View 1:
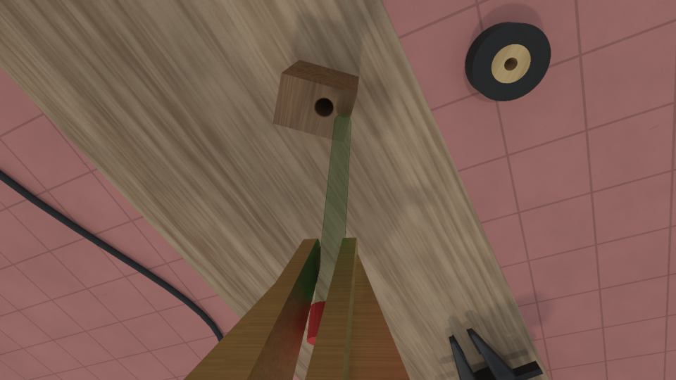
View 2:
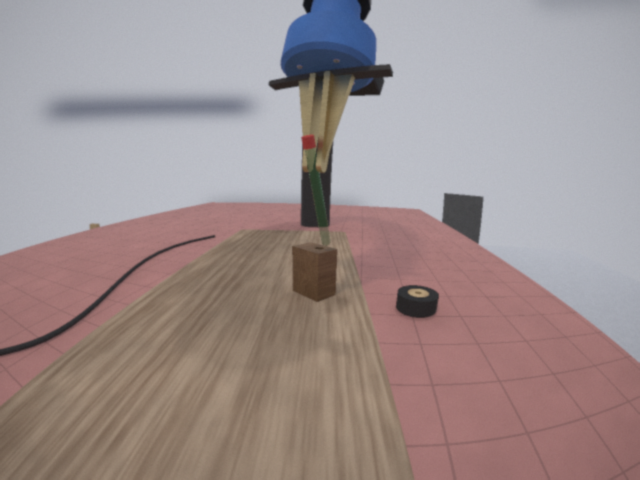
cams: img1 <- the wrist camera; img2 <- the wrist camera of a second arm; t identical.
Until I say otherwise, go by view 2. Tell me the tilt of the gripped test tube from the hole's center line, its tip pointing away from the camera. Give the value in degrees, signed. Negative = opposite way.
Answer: 18.6
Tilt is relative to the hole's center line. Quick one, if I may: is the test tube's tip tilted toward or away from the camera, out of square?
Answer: Away
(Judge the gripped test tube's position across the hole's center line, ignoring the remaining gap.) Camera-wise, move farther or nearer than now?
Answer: Farther
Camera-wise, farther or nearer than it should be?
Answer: Nearer
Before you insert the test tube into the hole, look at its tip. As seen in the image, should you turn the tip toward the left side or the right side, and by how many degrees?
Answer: The left side, 9.8 degrees
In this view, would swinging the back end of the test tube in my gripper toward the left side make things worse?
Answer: Yes
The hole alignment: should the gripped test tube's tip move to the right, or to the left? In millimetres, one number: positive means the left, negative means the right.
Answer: 6.5
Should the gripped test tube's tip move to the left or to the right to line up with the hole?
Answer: left
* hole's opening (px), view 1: (324, 107)
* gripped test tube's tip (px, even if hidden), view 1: (343, 117)
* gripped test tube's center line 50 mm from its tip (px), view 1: (336, 200)
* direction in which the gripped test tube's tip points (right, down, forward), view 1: [0.06, -0.76, 0.65]
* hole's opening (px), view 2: (319, 248)
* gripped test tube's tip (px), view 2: (326, 245)
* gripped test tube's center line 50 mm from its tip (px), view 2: (317, 194)
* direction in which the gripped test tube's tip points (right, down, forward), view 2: [0.16, 0.85, 0.51]
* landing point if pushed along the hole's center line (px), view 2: (326, 250)
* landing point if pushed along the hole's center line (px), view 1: (343, 114)
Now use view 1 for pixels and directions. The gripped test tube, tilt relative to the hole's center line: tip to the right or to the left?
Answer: left
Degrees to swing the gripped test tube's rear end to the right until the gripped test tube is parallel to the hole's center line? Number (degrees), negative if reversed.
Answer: -7.1
